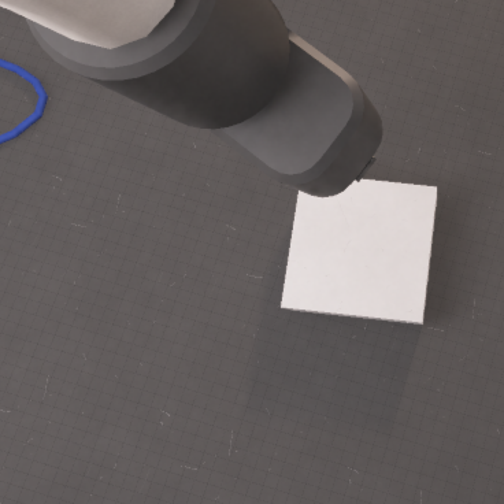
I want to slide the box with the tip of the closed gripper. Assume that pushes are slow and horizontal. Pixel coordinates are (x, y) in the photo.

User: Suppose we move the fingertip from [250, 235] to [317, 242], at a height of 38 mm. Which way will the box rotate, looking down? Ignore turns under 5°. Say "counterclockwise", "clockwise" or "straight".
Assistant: straight
